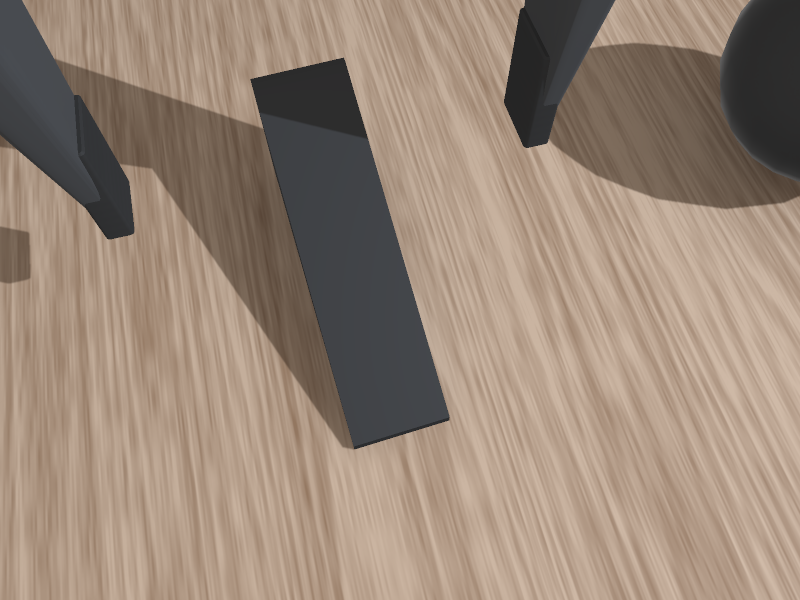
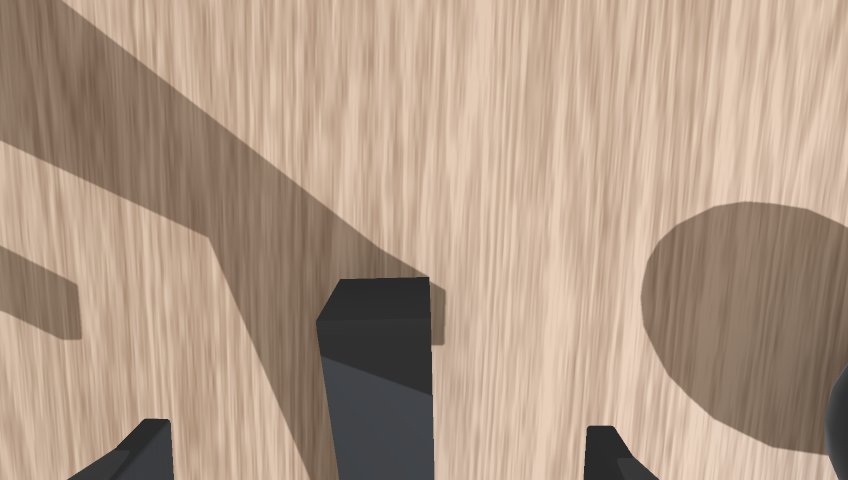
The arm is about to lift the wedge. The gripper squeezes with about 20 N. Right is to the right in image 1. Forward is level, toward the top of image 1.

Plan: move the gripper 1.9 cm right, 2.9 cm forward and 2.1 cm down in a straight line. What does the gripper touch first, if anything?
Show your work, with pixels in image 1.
Path of the gripper's tip: (328, 164) to (400, 133)
Height above the table: 4.1 cm to 2.0 cm
Nothing is in the way.
Answer: Nothing
